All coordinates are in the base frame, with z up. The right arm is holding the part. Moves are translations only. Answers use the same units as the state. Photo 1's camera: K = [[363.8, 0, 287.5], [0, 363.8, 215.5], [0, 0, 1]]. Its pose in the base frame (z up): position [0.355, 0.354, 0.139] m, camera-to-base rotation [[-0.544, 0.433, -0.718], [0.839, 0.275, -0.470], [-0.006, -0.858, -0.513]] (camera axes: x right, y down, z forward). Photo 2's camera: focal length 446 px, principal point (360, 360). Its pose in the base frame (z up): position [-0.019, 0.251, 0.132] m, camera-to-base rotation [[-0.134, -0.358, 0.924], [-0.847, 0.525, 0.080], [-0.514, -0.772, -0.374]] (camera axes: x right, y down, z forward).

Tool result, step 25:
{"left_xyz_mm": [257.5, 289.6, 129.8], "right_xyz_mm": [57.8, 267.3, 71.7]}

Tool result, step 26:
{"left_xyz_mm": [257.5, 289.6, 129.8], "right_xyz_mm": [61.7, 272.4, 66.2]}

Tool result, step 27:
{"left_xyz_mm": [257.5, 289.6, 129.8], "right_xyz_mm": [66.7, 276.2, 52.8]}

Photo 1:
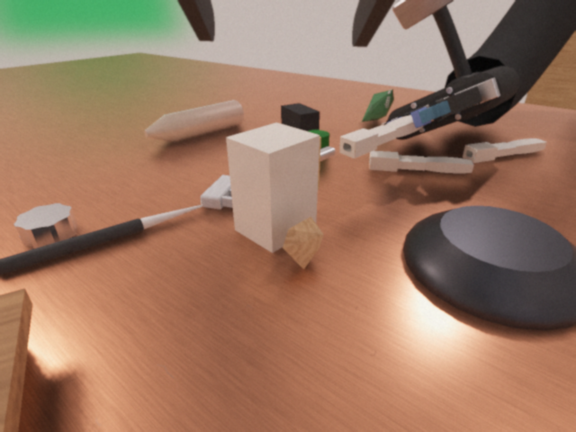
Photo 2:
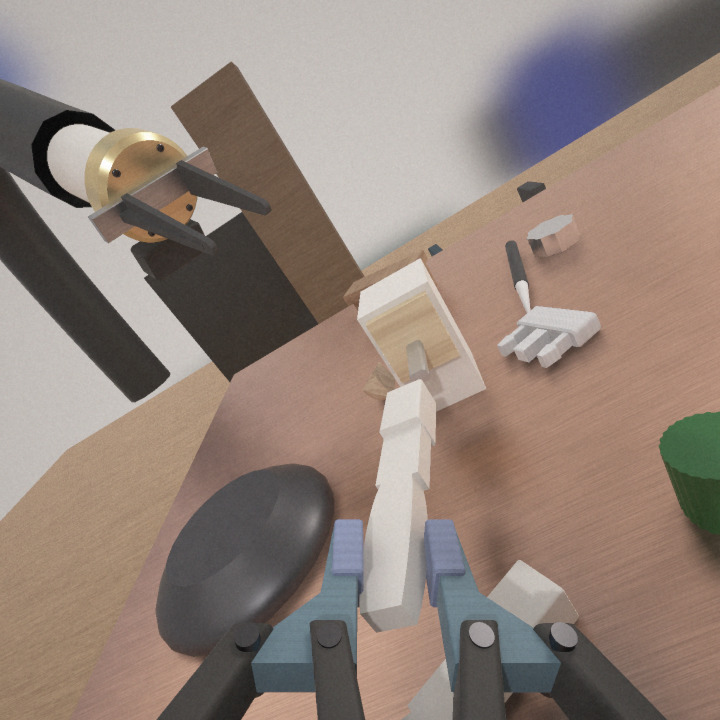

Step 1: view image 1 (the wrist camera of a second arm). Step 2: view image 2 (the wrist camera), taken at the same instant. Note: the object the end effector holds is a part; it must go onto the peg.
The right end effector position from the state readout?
[66.7, 276.2, 52.8]

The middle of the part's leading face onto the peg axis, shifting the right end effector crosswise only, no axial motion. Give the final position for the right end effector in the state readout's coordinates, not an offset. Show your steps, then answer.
Now at [66.7, 276.2, 52.8]
Move by [-0.9, -4.3, -0.3]
x: 66.7 - 0.9 = 65.8
y: 276.2 - 4.3 = 271.9
z: 52.8 - 0.3 = 52.5
Final answer: [65.8, 271.9, 52.5]
